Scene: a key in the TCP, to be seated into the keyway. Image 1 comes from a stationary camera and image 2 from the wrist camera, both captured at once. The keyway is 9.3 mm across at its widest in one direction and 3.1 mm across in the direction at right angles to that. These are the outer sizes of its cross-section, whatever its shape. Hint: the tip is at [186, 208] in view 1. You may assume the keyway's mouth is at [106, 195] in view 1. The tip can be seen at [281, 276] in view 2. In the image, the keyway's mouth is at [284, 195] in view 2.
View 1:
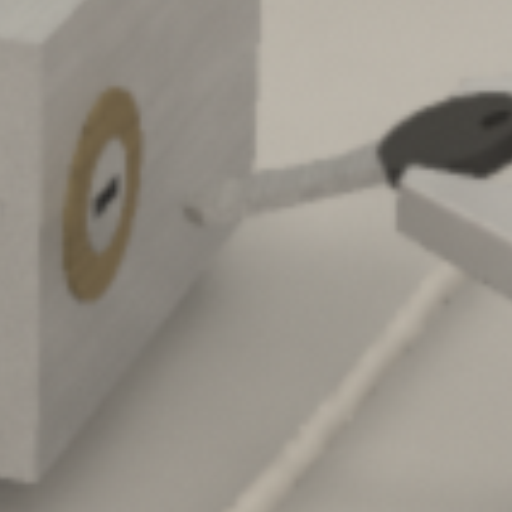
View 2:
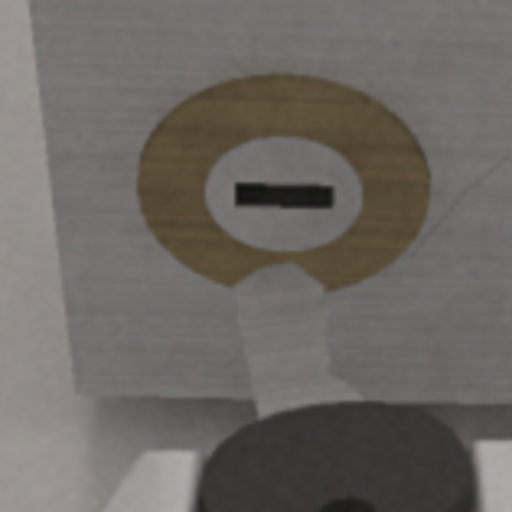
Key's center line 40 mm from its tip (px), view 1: [490, 133]
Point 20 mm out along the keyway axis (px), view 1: [257, 219]
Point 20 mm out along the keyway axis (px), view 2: [277, 355]
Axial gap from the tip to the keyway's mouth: 10.6 mm
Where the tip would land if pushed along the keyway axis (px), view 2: [284, 195]
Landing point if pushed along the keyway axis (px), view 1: [106, 195]
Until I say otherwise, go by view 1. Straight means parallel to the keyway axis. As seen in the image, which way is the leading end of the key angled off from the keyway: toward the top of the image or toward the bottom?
bottom
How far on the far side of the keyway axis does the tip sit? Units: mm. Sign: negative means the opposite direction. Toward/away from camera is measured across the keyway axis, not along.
0.0
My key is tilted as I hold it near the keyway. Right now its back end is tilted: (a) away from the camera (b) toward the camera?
b
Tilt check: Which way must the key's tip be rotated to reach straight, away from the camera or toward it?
The tip must be rotated 2° toward the camera.
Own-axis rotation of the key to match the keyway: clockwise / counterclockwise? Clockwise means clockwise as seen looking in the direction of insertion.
Clockwise
